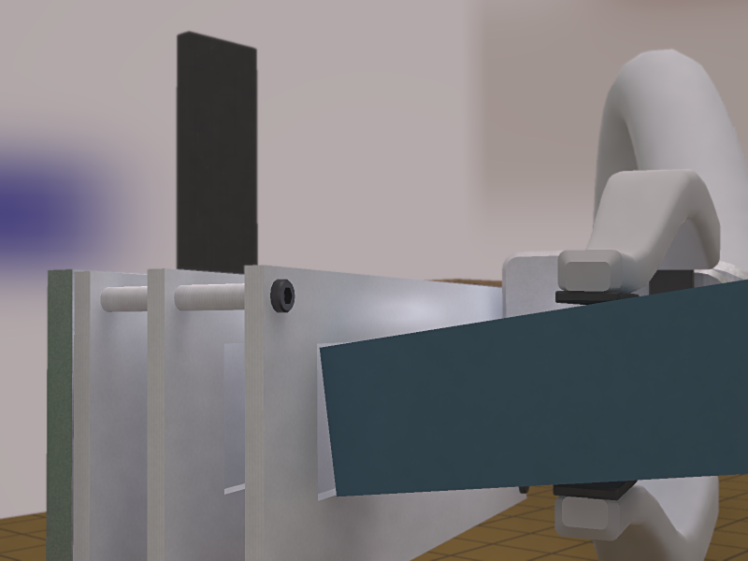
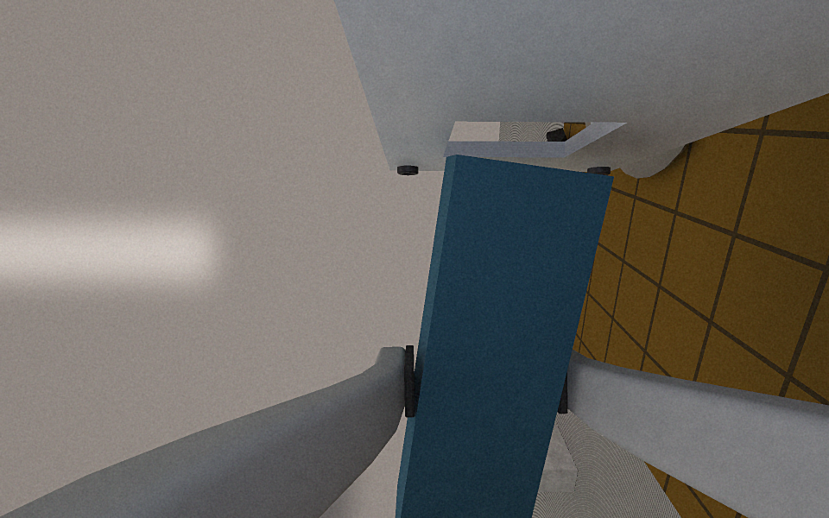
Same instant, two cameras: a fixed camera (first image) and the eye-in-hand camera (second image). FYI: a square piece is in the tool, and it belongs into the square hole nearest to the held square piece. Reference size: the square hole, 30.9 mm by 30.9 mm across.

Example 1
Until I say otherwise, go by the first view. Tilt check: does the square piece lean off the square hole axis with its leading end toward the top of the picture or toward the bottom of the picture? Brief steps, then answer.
Leading end at (371, 415)
50 mm back along its center line: (593, 391)
If it were straight, that would be at (611, 422)
The difference has a component of 30.4 px toward the top of the picture
At about 5.44 px/mm, that's 30.4 / 5.44 = 5.6 mm
Its rear end leans asin(5.6 / 50) = 6° that way, so its leading end points toward the bottom of the picture
Final answer: down

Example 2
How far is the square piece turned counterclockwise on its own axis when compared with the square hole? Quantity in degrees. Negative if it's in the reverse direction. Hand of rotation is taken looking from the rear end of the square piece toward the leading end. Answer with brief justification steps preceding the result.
Across its leading end, its midline runs from (362, 345) to (379, 486)
Matched to the square hole, that would run from (362, 345) to (379, 486)
So it's rolled about 0°
Final answer: 0

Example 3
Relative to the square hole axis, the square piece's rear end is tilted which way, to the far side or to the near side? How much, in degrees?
11 degrees to the near side

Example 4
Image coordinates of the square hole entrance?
(351, 415)

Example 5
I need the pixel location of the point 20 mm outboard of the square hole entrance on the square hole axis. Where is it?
(440, 418)

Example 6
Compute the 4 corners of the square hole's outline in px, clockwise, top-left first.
(317, 343), (381, 341), (382, 479), (317, 501)

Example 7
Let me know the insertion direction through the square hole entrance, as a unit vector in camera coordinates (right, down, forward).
[-0.91, 0.02, 0.42]

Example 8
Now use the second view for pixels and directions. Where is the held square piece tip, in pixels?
(517, 165)

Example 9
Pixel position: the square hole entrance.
(519, 142)

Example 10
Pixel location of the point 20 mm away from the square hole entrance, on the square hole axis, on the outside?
(517, 235)

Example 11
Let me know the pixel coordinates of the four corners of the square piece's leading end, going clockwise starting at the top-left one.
(446, 156), (456, 154), (614, 176), (560, 173)

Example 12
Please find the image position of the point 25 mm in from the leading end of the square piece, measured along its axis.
(496, 274)

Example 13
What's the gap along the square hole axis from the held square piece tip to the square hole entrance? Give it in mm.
4.8 mm

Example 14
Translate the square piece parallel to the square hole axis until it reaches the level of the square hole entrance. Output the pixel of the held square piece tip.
(517, 143)

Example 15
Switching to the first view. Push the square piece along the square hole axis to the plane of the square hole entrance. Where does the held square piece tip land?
(350, 414)

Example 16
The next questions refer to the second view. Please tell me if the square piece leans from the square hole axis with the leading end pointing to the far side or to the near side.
near side
